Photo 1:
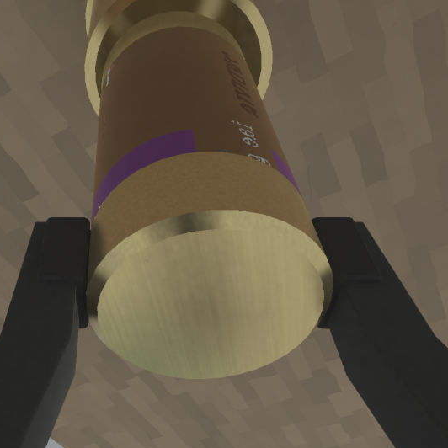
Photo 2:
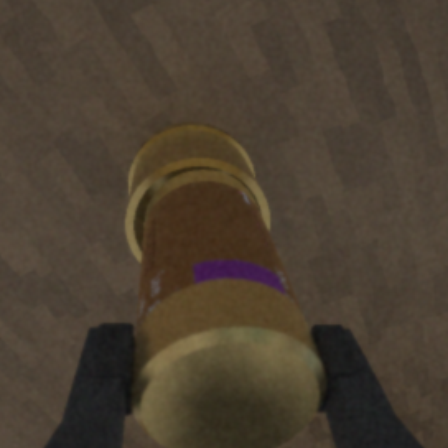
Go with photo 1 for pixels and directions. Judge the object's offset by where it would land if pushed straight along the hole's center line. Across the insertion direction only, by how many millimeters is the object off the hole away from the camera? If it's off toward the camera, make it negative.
+2 mm

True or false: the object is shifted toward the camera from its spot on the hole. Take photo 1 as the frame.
False

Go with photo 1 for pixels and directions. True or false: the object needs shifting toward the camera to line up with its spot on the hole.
True

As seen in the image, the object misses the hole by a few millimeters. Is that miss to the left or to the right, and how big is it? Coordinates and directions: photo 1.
To the left, 2 mm

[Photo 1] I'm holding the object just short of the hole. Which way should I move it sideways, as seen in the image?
Right.
